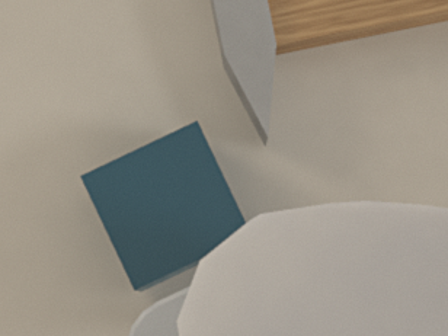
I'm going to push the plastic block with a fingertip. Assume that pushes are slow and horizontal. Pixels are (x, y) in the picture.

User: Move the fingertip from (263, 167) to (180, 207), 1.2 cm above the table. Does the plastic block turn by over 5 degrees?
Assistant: No.
